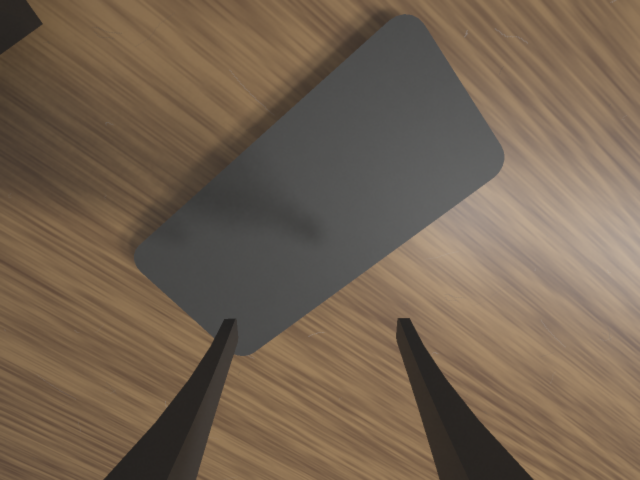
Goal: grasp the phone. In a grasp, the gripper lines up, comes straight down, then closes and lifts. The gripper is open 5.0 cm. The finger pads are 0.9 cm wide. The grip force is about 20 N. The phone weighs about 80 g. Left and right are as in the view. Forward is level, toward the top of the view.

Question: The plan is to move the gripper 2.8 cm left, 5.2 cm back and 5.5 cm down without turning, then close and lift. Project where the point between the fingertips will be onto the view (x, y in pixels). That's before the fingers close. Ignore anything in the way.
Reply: (261, 353)

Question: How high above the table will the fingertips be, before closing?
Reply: 0.4 cm

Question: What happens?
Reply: A finger catches its edge, and pushes it aside.
